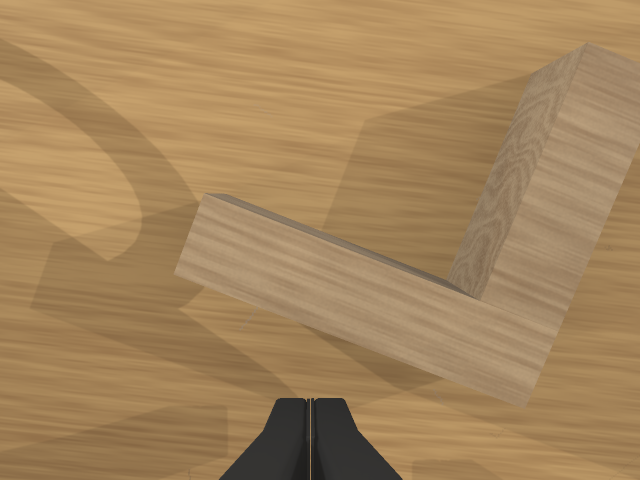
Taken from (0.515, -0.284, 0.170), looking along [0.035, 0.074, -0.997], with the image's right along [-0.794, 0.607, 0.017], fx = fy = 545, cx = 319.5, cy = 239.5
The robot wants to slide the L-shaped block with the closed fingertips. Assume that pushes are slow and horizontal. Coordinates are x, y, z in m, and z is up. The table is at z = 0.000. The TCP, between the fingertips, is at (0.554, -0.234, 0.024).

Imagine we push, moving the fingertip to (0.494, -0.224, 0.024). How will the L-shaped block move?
It slides, and turns counterclockwise by about 20° (seen from above).

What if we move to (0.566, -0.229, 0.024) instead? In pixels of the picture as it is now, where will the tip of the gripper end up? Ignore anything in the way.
(285, 466)

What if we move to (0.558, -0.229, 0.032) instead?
(309, 464)

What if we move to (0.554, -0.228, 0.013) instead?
(321, 426)

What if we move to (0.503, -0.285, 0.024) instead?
(344, 166)

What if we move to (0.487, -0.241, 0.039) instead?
(507, 268)
